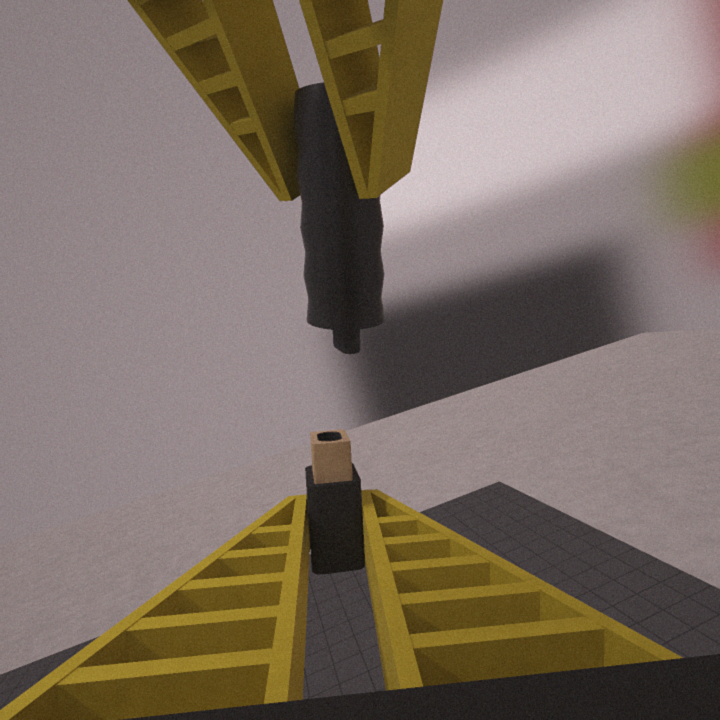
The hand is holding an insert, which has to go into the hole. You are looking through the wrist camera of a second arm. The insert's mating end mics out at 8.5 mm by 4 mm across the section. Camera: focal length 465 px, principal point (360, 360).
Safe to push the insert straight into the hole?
No. Tilt the insert's rear end 16° away from the camera, pivoting on its tip. Roll it 16° clockwise, as seen from its rear end. Move the insert 0.46 cm left and 0.72 cm towards the camera. Then push it straight in.
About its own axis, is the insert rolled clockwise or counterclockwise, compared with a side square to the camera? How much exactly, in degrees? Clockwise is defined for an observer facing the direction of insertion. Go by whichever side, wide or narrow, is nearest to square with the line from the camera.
Counterclockwise, 22°
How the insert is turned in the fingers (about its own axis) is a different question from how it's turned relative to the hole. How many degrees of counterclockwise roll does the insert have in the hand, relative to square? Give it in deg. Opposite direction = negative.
-26
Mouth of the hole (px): (329, 436)
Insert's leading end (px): (346, 348)
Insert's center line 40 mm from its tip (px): (338, 141)
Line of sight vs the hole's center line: 78°
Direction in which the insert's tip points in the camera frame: [0.03, 0.95, 0.32]
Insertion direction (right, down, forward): [0.06, 1.00, 0.05]
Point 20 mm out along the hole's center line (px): (323, 335)
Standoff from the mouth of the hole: 1.69 cm
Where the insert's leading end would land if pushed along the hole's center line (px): (351, 427)
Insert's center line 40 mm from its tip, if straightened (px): (335, 156)
